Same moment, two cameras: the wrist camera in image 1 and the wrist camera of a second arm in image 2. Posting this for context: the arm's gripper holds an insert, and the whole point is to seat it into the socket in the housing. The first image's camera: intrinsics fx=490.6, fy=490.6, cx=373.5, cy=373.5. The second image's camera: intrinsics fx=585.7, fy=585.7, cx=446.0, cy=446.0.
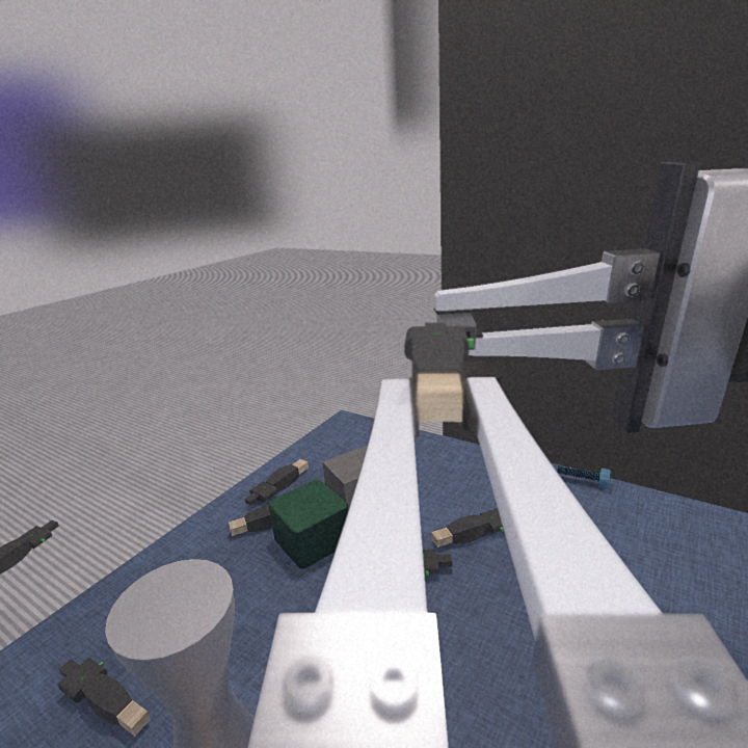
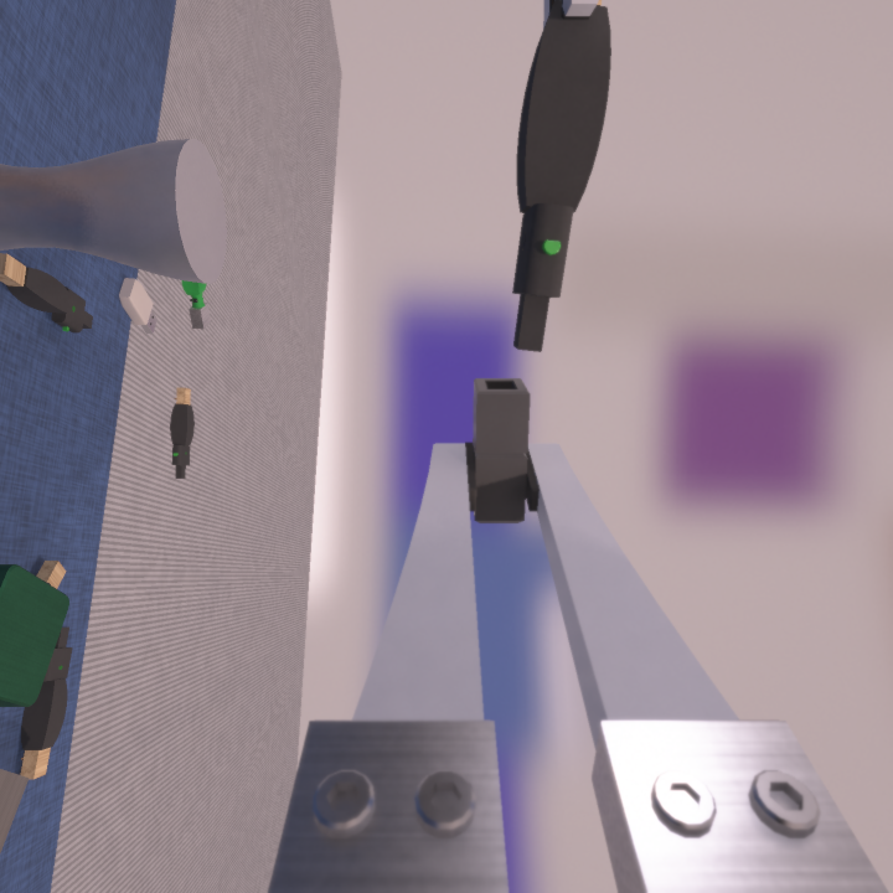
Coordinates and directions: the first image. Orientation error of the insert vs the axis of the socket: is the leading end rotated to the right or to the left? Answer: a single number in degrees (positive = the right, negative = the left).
+2
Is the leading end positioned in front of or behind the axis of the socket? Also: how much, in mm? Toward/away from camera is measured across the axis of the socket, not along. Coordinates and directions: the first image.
In front, 7.6 mm
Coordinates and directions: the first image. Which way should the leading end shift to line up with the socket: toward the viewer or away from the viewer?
Away
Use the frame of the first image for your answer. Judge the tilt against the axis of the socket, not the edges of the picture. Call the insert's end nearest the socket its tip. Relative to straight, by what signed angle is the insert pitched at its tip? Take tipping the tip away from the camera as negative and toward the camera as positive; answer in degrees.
-7°
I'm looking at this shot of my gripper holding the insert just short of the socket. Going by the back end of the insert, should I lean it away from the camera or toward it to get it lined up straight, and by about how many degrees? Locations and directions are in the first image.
Away from the camera, 7°
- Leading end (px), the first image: (435, 328)
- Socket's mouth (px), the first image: (459, 338)
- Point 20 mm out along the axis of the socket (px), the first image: (467, 362)
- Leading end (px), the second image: (526, 349)
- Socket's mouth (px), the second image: (500, 384)
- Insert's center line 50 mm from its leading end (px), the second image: (571, 38)
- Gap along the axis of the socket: 4.7 mm
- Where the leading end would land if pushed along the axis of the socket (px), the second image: (525, 374)
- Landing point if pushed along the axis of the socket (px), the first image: (434, 324)
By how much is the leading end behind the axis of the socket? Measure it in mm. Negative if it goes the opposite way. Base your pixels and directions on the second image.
+9.0
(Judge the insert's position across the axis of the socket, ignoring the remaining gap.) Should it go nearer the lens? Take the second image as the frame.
Yes
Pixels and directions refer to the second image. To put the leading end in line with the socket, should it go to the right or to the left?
Left
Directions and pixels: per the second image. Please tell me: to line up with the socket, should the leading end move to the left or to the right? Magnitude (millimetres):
Left, 4.4 mm
